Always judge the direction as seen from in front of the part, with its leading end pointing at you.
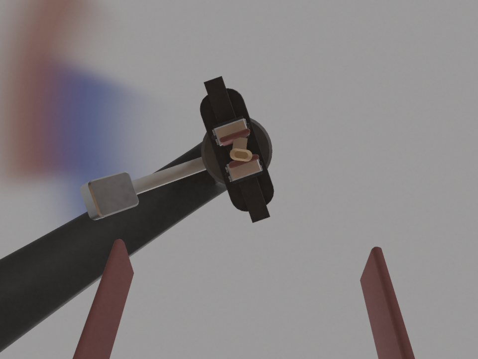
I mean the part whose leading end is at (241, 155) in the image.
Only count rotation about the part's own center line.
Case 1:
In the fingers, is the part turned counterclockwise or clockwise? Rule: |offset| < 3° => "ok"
clockwise
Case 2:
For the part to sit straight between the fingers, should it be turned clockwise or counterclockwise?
counterclockwise
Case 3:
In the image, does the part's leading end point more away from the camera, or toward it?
toward
